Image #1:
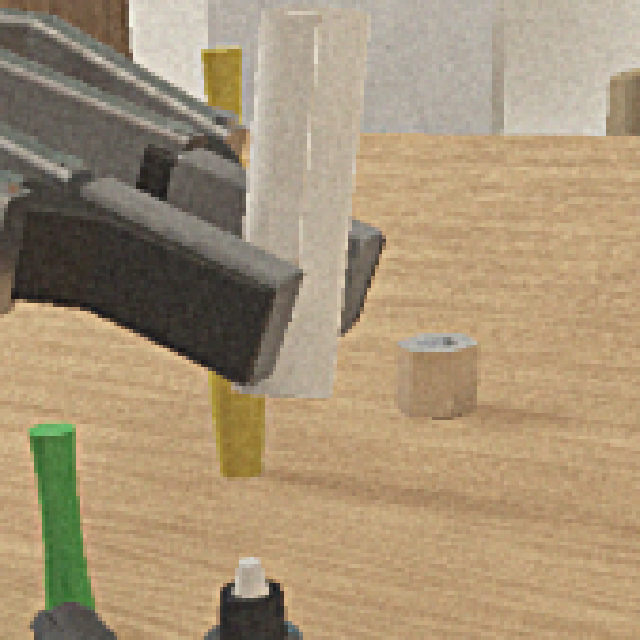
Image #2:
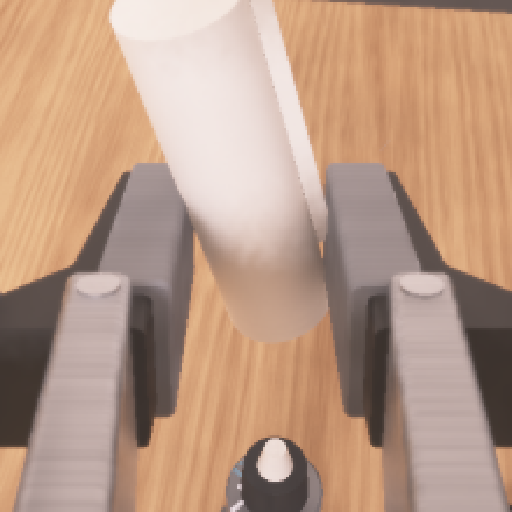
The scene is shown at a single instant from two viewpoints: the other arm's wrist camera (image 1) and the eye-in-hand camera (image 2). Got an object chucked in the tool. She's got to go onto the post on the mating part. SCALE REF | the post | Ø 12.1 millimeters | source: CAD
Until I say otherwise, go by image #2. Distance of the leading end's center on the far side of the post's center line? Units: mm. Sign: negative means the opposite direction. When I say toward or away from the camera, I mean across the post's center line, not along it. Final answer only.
7.5
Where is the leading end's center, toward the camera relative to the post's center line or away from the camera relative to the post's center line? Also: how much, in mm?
away, 7.5 mm
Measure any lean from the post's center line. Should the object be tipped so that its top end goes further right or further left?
right
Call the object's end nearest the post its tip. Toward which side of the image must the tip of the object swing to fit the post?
Left
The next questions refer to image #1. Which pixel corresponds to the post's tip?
(249, 561)
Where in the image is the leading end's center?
(282, 393)
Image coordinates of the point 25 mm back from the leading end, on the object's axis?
(296, 226)
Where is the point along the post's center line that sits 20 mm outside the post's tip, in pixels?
(244, 446)
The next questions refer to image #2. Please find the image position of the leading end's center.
(279, 300)
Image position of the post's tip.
(275, 448)
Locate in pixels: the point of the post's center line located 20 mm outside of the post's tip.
(276, 379)
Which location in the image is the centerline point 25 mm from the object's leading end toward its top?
(239, 183)
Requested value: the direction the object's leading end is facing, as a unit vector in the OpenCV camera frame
[0.23, 0.74, 0.63]
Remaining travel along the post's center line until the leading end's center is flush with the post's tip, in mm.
29.5 mm
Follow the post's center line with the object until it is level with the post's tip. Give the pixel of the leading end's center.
(277, 408)
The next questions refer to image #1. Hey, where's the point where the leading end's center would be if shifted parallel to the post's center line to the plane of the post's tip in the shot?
(287, 568)
